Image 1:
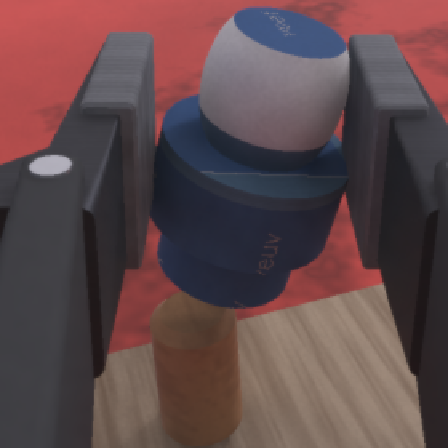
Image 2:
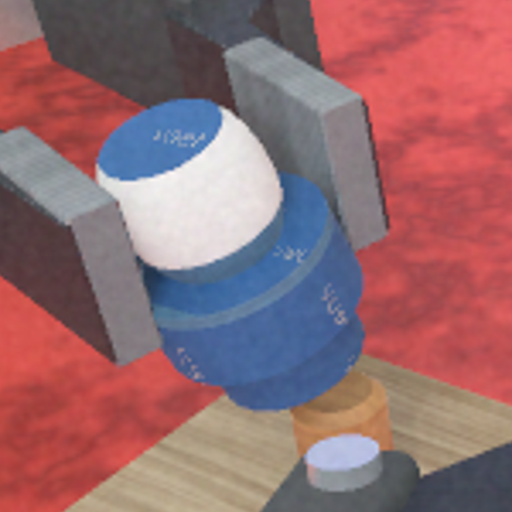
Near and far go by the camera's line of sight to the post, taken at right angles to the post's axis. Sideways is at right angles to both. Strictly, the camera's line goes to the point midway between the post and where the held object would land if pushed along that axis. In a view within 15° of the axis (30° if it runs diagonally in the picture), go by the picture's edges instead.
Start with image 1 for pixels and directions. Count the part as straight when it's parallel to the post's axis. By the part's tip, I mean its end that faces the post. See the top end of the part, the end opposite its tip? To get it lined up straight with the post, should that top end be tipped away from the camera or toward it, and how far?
Away from the camera, 3 degrees.

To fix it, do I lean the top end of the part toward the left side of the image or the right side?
Left side

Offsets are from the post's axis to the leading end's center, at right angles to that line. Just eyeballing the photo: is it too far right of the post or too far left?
It's too far right.

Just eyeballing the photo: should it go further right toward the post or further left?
It should go further left.

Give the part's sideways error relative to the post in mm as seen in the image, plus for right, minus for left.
+6 mm
